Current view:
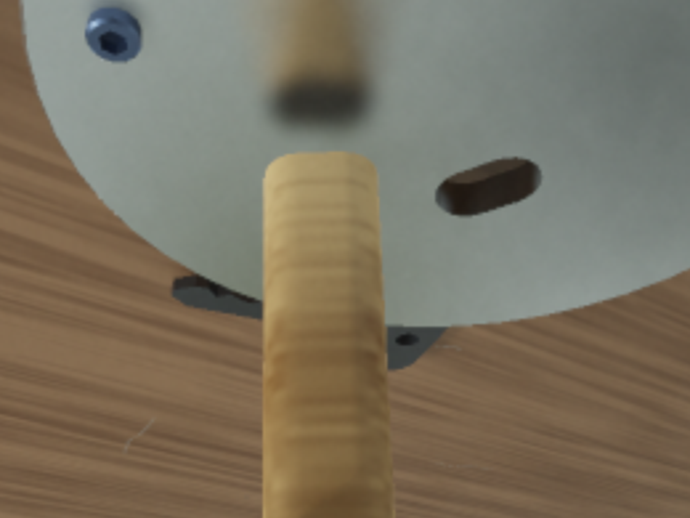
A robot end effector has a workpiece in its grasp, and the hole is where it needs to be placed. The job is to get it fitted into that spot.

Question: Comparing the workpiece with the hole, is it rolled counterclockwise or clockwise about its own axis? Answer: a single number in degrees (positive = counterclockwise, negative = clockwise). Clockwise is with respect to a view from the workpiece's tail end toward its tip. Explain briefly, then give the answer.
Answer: Across its tip, its midline runs from (265, 179) to (377, 176)
Matched to the hole, that would run from (273, 196) to (371, 158)
So it's rolled about 28° clockwise
Answer: -28

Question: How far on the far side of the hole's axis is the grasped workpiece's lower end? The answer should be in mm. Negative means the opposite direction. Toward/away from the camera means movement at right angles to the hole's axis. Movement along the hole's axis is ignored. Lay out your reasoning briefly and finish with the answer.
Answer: Tip at (321, 178), hole at (487, 188)
Gap along the axis ≈ 4.6 mm
Pushed straight in, it lands at (320, 140)
Its miss has a component of 62.6 px toward the camera
Scale that way ≈ 6.72 px/mm
Offset = 62.6 / 6.72 = 9.3 mm
Answer: -9.3

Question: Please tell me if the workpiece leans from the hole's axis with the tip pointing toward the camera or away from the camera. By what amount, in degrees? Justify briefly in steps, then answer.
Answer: Tip at (321, 178)
30 mm back along its center line: (327, 469)
If it were straight, that would be at (323, 470)
The difference has a component of 0.9 px toward the camera
At about 4.65 px/mm, that's 0.9 / 4.65 = 0.2 mm
Its tail end leans asin(0.2 / 30) = 0° that way
Answer: 0 deg

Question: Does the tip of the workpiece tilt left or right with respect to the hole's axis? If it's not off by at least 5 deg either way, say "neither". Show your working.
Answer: Tip at (321, 178)
30 mm back along its center line: (327, 469)
If it were straight, that would be at (323, 470)
The difference has a component of 4.6 px right
At about 11.94 px/mm, that's 4.6 / 11.94 = 0.4 mm
Its tail end leans asin(0.4 / 30) = 1° that way, so its tip points left
Answer: neither
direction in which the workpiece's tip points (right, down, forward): [-0.01, -0.93, 0.37]
